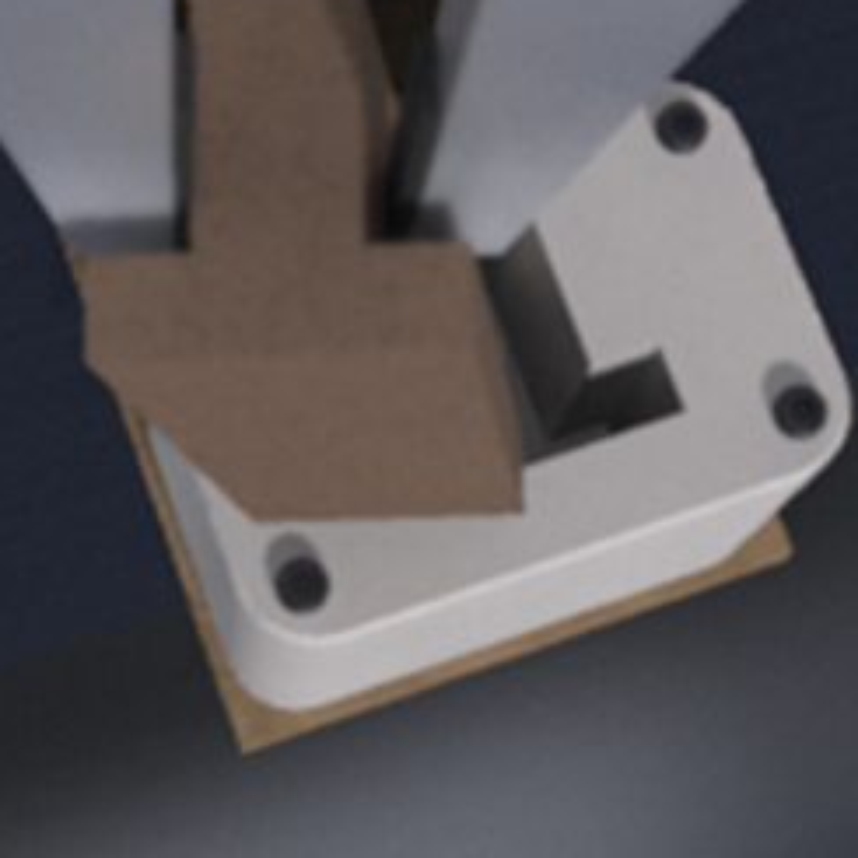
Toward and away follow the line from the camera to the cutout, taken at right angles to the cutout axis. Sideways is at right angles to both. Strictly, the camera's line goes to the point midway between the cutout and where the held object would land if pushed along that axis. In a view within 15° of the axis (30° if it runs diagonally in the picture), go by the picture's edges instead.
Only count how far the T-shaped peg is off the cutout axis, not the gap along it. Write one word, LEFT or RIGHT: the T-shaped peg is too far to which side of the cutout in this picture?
LEFT

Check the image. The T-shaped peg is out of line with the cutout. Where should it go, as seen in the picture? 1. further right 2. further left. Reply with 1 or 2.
1

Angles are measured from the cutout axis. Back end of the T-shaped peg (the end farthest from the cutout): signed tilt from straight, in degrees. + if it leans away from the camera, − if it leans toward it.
-6.8°

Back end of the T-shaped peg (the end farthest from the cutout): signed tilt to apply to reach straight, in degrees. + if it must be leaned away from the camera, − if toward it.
6.8°

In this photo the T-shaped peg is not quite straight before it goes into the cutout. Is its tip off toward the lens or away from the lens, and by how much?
Away from the lens, 6.8°

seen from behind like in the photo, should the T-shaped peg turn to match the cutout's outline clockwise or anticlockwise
anticlockwise

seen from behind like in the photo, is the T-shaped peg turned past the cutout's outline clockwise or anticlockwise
clockwise

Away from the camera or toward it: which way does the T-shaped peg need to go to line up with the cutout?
away

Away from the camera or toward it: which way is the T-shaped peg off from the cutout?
toward

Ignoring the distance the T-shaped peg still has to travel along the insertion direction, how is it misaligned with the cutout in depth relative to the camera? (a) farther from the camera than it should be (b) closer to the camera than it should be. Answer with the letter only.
b

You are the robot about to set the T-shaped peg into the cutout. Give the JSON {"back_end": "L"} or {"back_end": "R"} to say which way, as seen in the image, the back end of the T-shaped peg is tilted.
{"back_end": "L"}

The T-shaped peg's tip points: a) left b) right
b
